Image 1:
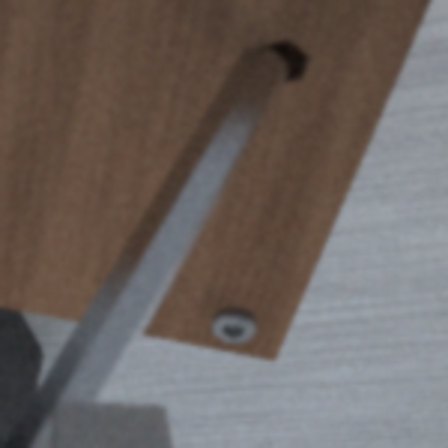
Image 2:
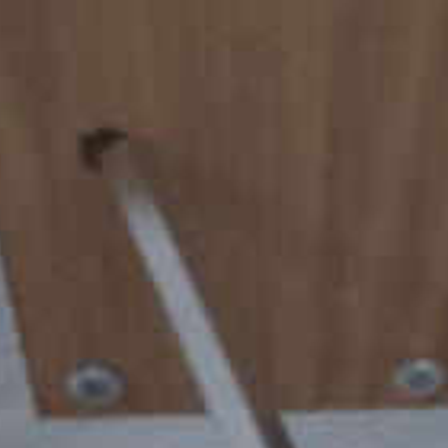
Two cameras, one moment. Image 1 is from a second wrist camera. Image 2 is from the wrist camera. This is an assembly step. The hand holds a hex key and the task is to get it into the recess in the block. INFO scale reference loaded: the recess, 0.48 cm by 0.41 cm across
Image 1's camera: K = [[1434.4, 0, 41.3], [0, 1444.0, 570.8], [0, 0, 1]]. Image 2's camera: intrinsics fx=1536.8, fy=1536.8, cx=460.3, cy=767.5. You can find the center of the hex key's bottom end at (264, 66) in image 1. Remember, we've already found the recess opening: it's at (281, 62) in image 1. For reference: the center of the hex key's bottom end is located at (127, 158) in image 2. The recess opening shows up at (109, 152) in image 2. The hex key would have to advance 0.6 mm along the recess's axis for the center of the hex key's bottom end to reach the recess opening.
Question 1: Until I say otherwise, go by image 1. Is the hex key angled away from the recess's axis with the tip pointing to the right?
Yes
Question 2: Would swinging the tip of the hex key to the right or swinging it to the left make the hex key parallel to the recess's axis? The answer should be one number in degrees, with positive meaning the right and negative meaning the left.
-17
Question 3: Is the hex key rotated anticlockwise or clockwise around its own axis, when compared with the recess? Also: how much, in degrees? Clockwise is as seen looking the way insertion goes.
4 degrees anticlockwise
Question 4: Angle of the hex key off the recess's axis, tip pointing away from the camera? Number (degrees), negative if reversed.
+2
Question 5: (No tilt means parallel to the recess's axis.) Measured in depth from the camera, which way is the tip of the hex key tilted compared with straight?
Away from the camera
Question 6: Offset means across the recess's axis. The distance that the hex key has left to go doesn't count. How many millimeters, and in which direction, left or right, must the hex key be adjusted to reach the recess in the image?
1.2 mm, right
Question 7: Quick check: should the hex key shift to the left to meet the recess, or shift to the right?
It should shift to the right.
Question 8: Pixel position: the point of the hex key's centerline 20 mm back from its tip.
(161, 242)
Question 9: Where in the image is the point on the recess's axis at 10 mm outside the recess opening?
(268, 159)
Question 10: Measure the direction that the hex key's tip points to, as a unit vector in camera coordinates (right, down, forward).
[0.44, -0.79, 0.43]
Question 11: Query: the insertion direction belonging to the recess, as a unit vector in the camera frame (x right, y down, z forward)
[0.17, -0.88, 0.44]
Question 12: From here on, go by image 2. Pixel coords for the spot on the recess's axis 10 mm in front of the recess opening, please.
(112, 260)
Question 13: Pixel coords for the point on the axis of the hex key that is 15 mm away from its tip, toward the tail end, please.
(198, 315)
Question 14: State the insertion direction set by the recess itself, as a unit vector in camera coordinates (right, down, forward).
[-0.11, -0.90, 0.42]
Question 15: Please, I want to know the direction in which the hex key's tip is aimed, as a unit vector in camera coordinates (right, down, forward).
[-0.40, -0.84, 0.36]
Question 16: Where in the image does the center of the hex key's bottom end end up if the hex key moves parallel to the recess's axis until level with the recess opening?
(127, 151)
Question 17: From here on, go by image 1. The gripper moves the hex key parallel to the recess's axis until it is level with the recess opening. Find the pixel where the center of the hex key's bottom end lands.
(265, 60)
